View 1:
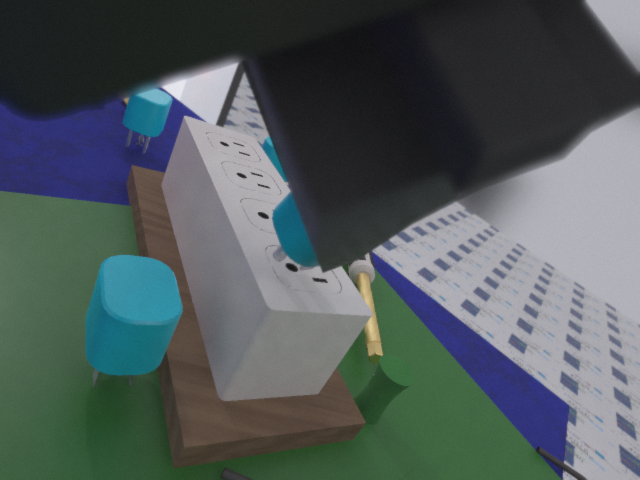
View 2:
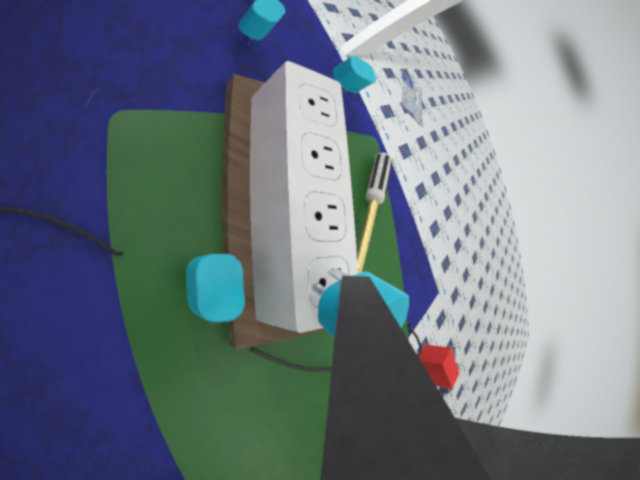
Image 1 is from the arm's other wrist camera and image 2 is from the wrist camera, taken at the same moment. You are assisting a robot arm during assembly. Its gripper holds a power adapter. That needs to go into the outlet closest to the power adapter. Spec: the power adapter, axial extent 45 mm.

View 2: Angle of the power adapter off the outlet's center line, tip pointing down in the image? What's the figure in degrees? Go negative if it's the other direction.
-25
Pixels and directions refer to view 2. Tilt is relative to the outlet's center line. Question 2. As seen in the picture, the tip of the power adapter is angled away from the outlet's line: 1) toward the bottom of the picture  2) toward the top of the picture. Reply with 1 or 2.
2
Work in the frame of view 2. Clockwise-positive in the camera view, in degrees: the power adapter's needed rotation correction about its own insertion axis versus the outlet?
13°
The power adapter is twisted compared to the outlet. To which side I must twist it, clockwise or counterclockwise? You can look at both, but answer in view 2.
Clockwise
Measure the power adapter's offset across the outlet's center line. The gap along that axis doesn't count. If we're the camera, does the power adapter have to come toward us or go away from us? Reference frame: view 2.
away from us
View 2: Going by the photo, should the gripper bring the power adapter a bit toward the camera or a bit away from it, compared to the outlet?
A bit away from the camera, 9.5 mm.
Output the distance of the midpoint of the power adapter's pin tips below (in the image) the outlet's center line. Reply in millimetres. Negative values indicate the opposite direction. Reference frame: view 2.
0.7
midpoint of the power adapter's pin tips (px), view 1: (289, 255)
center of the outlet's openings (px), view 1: (303, 269)
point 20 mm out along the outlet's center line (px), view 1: (325, 229)
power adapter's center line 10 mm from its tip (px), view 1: (303, 243)
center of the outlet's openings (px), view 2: (330, 281)
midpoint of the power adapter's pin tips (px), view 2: (323, 283)
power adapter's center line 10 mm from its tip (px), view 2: (335, 291)
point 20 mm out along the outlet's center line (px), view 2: (355, 281)
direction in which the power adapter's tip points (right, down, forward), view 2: [-0.59, -0.33, 0.74]
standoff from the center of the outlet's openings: 5.5 mm
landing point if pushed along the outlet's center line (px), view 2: (317, 282)
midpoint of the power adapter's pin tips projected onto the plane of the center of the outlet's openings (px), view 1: (283, 266)
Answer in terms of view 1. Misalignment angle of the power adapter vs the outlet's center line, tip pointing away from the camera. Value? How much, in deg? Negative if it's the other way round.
21
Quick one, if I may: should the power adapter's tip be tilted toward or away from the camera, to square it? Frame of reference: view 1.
Toward
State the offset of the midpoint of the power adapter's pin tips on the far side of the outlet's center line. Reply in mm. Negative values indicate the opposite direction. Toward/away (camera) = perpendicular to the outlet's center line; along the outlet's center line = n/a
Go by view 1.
-5.7
